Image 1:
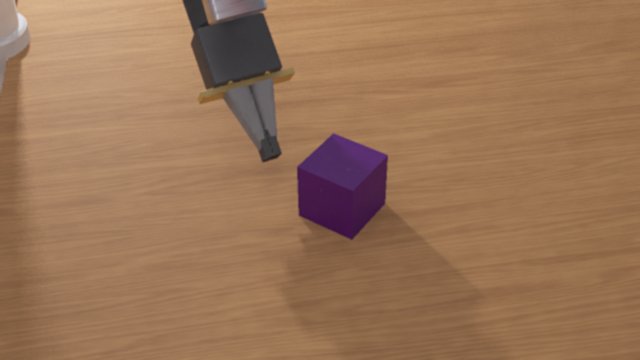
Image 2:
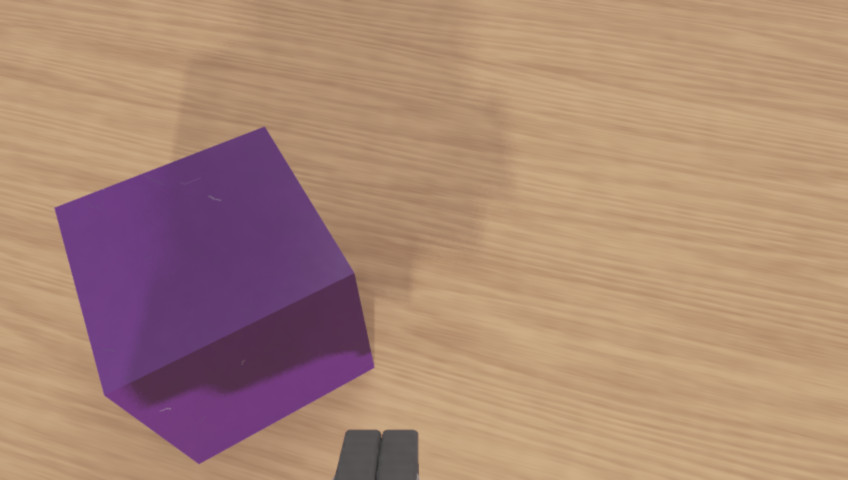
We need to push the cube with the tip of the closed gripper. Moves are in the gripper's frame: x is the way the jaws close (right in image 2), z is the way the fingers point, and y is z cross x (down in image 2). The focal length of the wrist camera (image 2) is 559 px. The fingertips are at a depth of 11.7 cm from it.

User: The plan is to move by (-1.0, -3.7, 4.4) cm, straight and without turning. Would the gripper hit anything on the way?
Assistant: Yes.

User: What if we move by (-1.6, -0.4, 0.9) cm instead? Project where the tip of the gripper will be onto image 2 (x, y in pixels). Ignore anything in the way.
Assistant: (314, 425)

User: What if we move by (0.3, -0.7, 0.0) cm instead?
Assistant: (396, 438)

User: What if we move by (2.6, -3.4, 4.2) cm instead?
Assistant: (489, 252)

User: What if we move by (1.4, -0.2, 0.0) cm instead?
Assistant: (448, 458)

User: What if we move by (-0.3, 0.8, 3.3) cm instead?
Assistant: (382, 413)

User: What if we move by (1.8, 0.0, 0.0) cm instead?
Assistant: (469, 466)

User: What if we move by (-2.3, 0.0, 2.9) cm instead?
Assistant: (304, 392)

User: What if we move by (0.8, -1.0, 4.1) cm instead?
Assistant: (423, 337)
